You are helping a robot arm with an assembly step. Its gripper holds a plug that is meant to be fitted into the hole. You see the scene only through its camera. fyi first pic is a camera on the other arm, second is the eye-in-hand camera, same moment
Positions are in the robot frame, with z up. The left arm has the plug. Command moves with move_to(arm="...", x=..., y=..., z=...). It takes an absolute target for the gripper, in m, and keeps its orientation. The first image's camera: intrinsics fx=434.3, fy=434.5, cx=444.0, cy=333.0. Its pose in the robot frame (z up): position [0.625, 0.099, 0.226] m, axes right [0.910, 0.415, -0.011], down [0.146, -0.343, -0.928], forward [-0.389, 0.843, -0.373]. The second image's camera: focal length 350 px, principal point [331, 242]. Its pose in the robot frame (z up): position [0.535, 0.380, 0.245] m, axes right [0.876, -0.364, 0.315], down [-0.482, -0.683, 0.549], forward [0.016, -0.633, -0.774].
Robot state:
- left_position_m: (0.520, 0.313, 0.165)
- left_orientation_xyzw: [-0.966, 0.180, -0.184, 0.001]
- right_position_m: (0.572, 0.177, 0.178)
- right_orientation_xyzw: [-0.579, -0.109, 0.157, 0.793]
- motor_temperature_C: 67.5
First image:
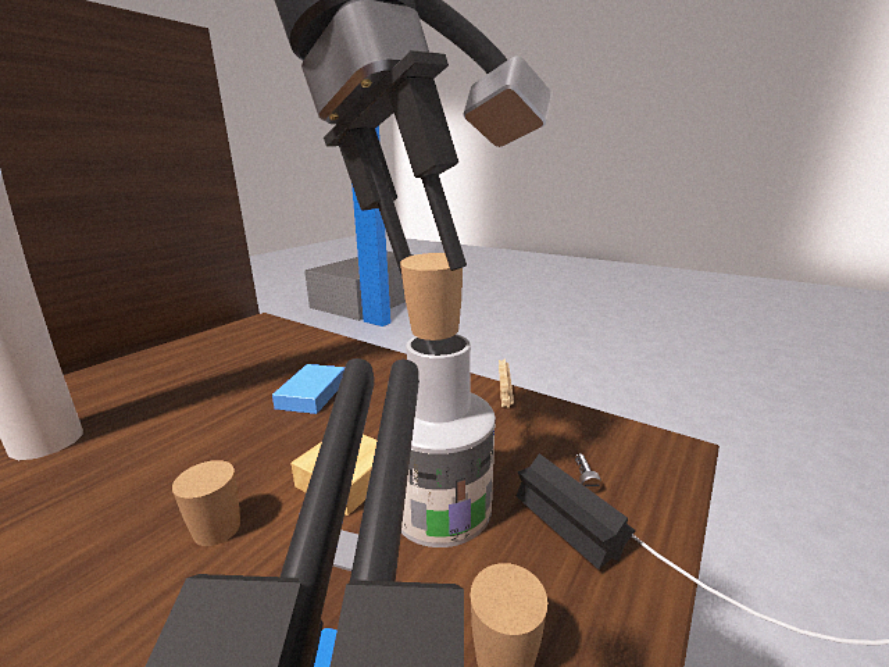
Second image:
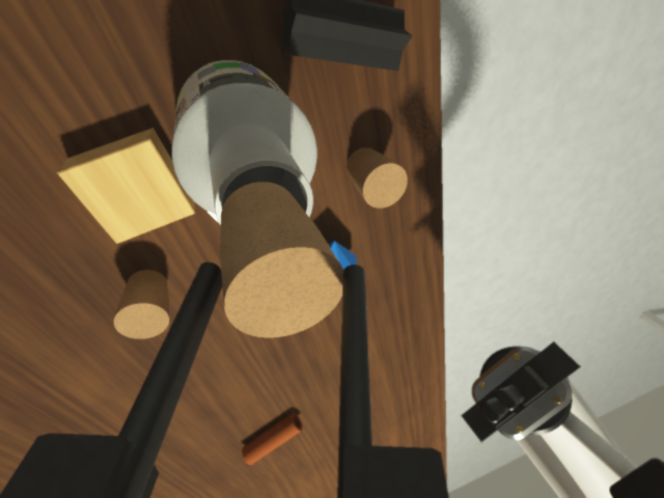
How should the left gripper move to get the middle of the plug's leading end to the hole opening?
move_to(arm="left", x=0.523, y=0.311, z=0.157)
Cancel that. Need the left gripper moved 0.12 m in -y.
move_to(arm="left", x=0.520, y=0.193, z=0.165)
